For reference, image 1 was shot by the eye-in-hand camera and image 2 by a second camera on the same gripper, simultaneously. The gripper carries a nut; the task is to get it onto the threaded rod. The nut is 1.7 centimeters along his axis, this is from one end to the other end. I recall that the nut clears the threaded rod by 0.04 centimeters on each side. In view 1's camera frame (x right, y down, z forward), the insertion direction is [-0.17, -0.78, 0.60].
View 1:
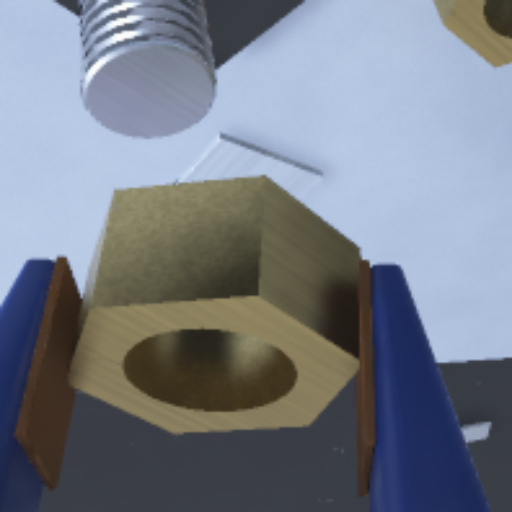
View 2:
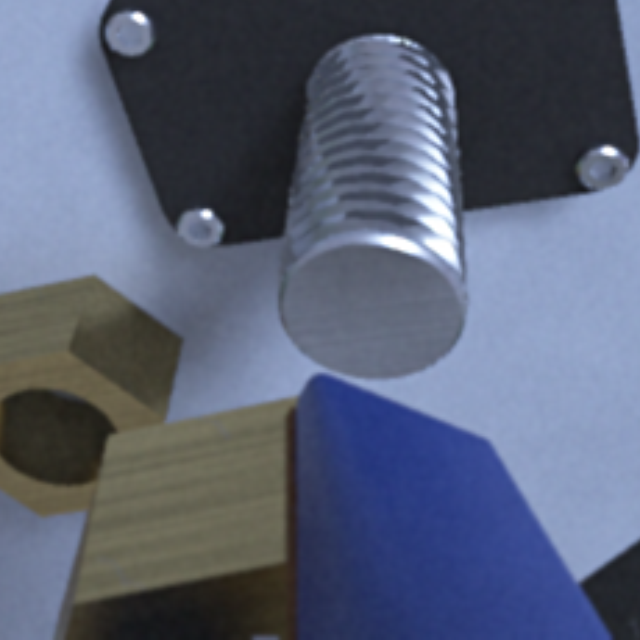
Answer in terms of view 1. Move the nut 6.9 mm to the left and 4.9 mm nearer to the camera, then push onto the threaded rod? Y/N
No. Tilt the nut's rear end 11° to the right, pivoting on its leading end. Then make that move, and slide it straight on.
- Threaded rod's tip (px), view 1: [150, 95]
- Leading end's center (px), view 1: [221, 258]
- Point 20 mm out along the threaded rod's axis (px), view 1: [161, 202]
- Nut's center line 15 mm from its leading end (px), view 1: [211, 358]
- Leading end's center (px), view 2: [270, 567]
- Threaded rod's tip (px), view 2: [371, 313]
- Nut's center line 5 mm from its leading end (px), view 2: [270, 616]
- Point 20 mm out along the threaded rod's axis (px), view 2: [364, 476]
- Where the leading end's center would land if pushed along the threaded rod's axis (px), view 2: [297, 338]
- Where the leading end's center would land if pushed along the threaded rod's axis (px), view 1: [200, 114]
